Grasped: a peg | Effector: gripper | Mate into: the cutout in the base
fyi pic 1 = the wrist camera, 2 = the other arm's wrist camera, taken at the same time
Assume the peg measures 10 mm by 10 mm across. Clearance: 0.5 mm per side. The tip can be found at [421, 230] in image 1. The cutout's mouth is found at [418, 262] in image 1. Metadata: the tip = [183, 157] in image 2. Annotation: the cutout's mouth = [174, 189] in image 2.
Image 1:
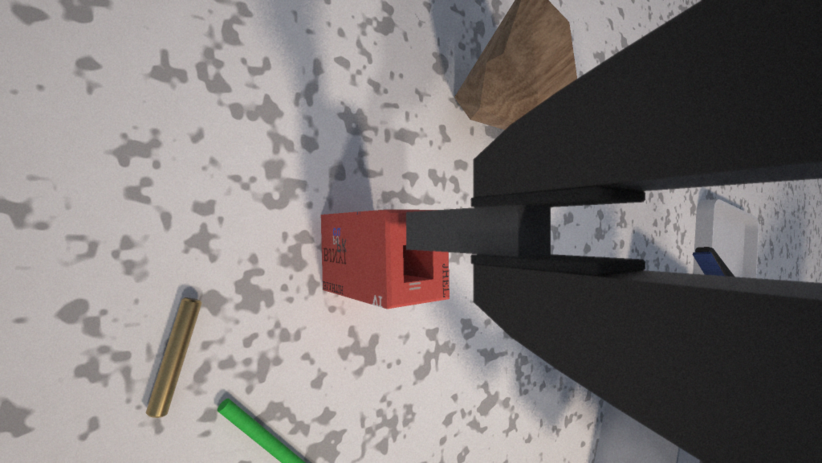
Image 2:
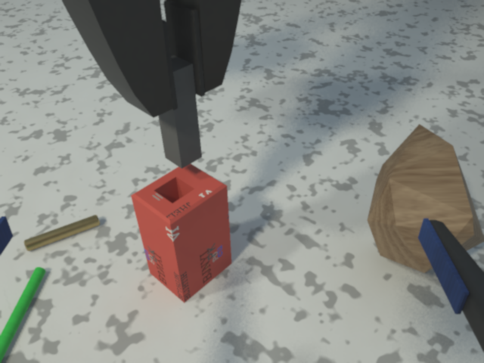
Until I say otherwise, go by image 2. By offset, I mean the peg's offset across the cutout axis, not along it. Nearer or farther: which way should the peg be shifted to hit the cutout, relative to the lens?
Nearer
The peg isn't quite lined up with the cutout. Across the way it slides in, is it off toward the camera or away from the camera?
away
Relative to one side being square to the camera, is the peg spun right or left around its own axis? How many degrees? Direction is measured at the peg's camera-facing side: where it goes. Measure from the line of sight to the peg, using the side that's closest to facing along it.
right, 35°
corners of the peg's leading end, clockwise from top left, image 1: [406, 212], [435, 213], [435, 248], [406, 249]
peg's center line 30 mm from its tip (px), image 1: [503, 230]
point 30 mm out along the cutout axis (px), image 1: [493, 270]
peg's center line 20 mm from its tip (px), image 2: [177, 112]
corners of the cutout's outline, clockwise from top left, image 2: [153, 190], [175, 176], [194, 188], [172, 203]
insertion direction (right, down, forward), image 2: [0.02, 0.77, 0.64]
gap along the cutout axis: 7.6 mm
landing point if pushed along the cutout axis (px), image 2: [185, 172]
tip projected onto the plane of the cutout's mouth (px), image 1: [405, 230]
